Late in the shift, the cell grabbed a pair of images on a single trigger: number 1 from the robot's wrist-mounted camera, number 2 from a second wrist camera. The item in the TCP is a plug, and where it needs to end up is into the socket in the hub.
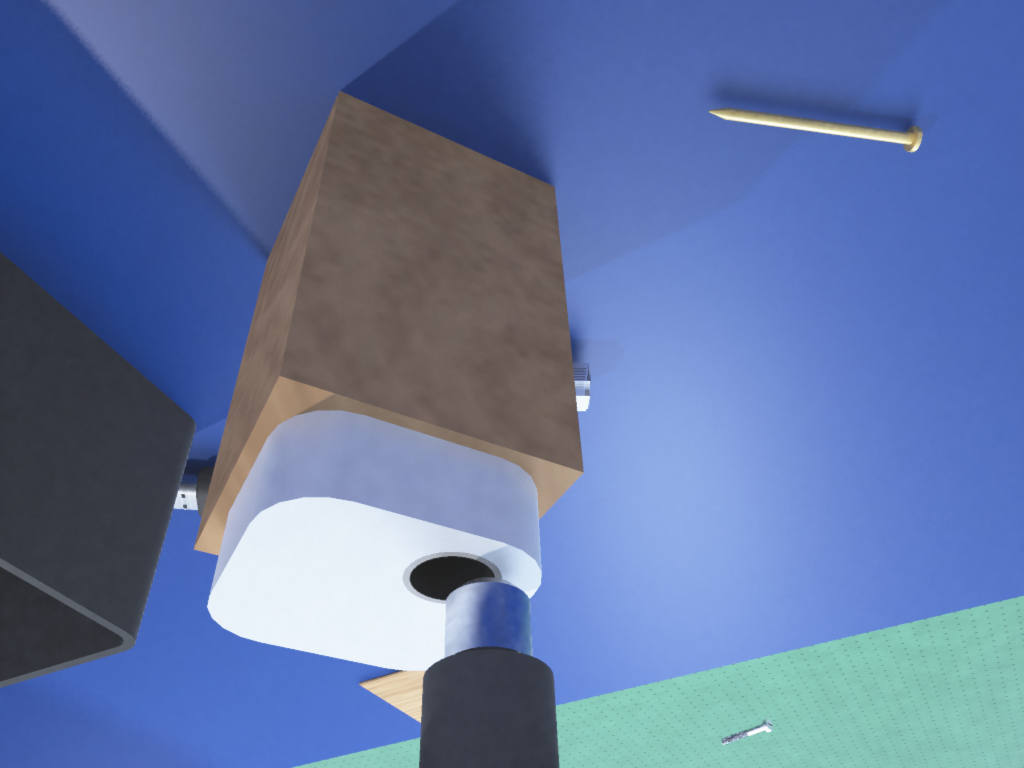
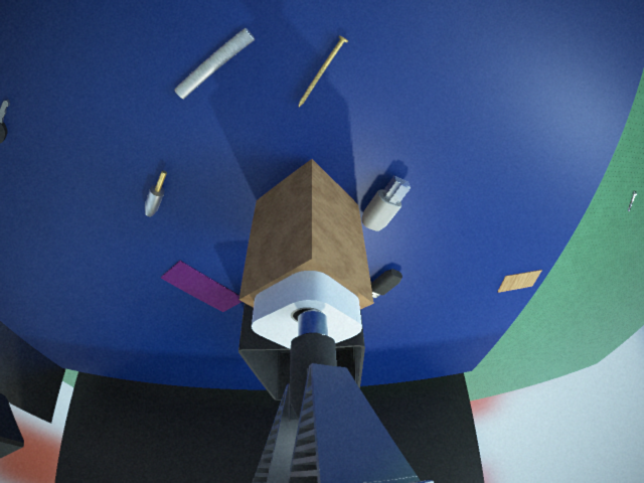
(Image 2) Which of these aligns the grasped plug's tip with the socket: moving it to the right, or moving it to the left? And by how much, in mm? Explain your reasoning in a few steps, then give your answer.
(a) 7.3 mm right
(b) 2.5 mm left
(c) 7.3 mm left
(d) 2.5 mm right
Tip at [312, 314], socket at [307, 315]
Gap along the axis ≈ 2.2 mm
Pushed straight in, it lands at [312, 310]
Its miss has a component of 5.5 px to the right
Scale that way ≈ 2.23 px/mm
Offset = 5.5 / 2.23 = 2.5 mm
So: b
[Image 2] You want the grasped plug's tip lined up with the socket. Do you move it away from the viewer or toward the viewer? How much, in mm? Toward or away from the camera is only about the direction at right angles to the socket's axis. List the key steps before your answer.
Image 2: tip at [312, 314], socket at [307, 315]
Image 1: tip at [487, 592], socket at [452, 579]
Let g be the gap along the axis, d the offset away from image 2's camera, and s the offset to the right in image 2
s ≈ 2.4 mm
In image 2 it looks -0.6 mm out along the axis: 0.87 g + 0.5 d = -0.6
In image 1 it looks 5.5 mm across the axis (right is positive): -0.91 d + 0.41 s = 5.5
Solving: g = 2.2 mm, d = -5.0 mm
So: away, 5.0 mm
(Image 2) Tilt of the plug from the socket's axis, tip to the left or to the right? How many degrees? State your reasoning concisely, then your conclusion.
Tip at [312, 314]
20 mm back along its center line: [313, 356]
If it were straight, that would be at [313, 356]
The difference has a component of 0.0 px to the left
At about 2.47 px/mm, that's 0.0 / 2.47 = 0.0 mm
Its back end leans asin(0.0 / 20) = 0° that way
So: 0°
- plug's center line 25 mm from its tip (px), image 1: [489, 758]
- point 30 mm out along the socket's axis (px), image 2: [307, 378]
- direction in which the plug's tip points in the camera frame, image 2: [-0.03, -0.73, 0.68]
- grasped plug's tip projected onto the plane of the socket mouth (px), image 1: [487, 580]
